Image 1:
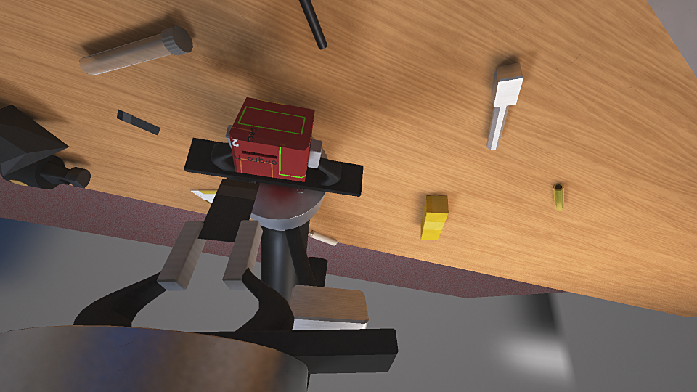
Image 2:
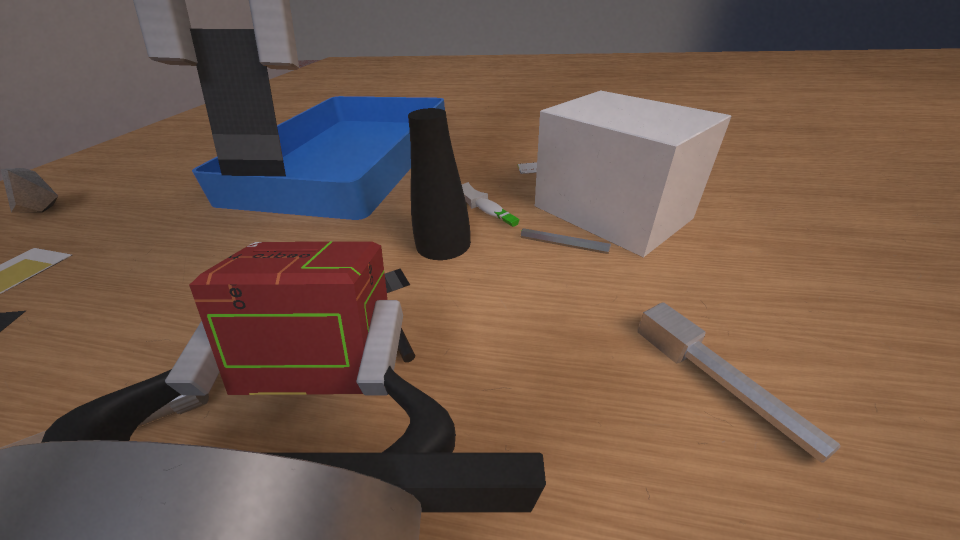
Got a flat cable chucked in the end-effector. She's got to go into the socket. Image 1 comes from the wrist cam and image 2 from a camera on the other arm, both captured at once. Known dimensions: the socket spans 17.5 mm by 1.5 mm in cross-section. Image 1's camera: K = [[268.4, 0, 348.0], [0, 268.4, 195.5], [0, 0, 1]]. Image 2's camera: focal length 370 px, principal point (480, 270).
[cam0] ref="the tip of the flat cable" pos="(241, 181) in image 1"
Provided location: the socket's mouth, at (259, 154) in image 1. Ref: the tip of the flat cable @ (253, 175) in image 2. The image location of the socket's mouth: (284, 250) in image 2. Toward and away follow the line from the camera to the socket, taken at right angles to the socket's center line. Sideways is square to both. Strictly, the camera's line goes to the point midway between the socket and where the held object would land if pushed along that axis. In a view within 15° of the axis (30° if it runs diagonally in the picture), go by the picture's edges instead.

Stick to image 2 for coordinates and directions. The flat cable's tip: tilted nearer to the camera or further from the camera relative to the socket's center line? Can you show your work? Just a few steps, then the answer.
If it were straight, the flat cable would be seen about 82° from end-on
It's seen about 84° from end-on
Its back end leans 84 - 82 = 2° further from the camera, so its tip points nearer to the camera
=> Nearer
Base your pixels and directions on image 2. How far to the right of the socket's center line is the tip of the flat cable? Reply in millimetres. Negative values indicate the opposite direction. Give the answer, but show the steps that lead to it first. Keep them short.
Tip at (253, 175), socket at (284, 250)
Gap along the axis ≈ 20.3 mm
Pushed straight in, it lands at (271, 250)
Its miss has a component of 12.0 px to the left
Scale that way ≈ 4.06 px/mm
Offset = 12.0 / 4.06 = 3.0 mm
=> -3.0
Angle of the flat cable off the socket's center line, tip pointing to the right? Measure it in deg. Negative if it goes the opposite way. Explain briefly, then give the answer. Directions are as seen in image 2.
Tip at (253, 175)
30 mm back along its center line: (226, 40)
If it were straight, that would be at (221, 39)
The difference has a component of 5.1 px to the right
At about 5.25 px/mm, that's 5.1 / 5.25 = 1.0 mm
Its back end leans asin(1.0 / 30) = 2° that way, so its tip points to the left
=> -2
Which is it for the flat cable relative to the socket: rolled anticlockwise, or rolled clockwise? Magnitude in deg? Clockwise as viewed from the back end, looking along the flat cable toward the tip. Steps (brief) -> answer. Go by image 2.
Across its tip, its midline runs from (223, 175) to (284, 176)
Matched to the socket, that would run from (222, 175) to (285, 176)
So it's rolled about 2° clockwise
=> Clockwise, 2°
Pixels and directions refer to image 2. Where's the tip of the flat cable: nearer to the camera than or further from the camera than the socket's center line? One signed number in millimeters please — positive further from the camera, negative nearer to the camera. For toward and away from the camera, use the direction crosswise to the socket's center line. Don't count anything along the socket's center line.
2.2
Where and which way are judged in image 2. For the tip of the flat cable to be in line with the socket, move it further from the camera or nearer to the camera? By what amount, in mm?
Nearer, 2.2 mm
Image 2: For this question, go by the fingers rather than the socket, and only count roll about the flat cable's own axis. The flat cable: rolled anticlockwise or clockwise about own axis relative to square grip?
Clockwise
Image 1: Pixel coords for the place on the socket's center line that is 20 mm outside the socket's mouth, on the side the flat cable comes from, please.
(249, 183)
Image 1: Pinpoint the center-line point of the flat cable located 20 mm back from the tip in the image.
(229, 215)
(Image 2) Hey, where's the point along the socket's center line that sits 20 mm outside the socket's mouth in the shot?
(267, 177)
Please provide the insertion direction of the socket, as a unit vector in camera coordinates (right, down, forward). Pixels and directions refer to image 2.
[0.00, 0.92, 0.40]
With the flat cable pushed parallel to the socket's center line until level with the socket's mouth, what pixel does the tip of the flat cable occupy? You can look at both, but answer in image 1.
(252, 152)
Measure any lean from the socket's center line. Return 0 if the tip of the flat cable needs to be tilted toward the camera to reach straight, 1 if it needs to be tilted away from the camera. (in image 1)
0
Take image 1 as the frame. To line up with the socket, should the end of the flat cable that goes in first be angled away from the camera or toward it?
toward
